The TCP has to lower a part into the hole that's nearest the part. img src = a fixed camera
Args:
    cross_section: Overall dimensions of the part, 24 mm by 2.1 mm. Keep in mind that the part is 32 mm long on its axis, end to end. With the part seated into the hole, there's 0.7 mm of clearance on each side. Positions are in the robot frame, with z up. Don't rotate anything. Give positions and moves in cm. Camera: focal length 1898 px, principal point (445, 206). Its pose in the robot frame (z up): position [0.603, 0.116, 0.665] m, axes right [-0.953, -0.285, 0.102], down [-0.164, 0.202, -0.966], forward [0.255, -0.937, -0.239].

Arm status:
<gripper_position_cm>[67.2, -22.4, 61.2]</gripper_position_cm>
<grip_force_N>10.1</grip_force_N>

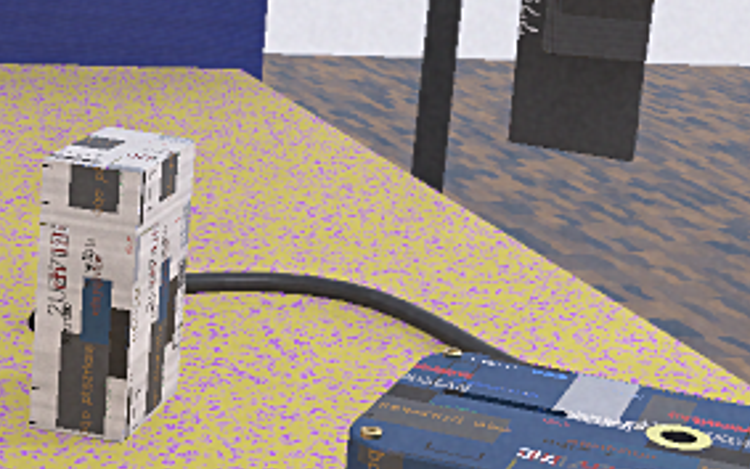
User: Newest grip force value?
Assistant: 10.1 N
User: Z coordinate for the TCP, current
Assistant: 61.2
